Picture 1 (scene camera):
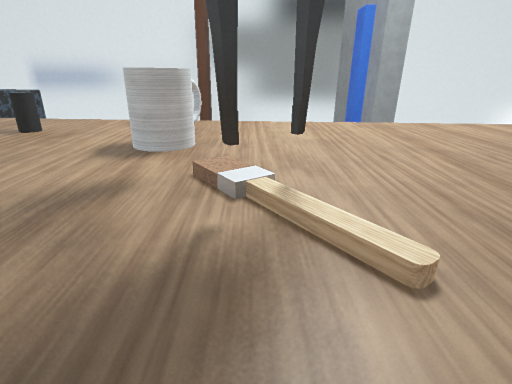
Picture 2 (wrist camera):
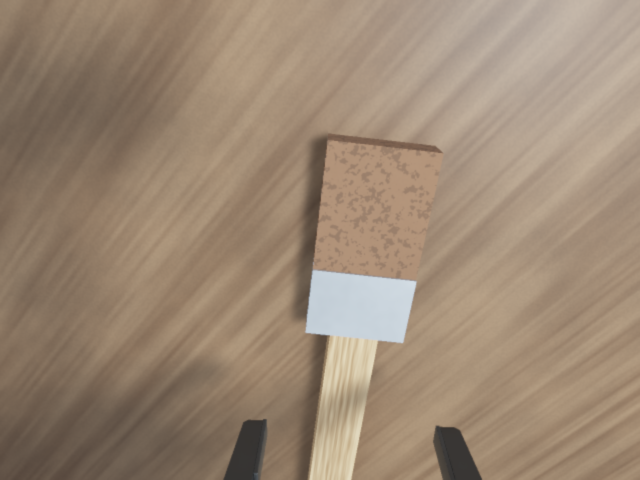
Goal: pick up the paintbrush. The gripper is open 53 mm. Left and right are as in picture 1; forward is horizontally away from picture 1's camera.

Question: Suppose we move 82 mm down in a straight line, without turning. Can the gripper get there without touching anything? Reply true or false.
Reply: false
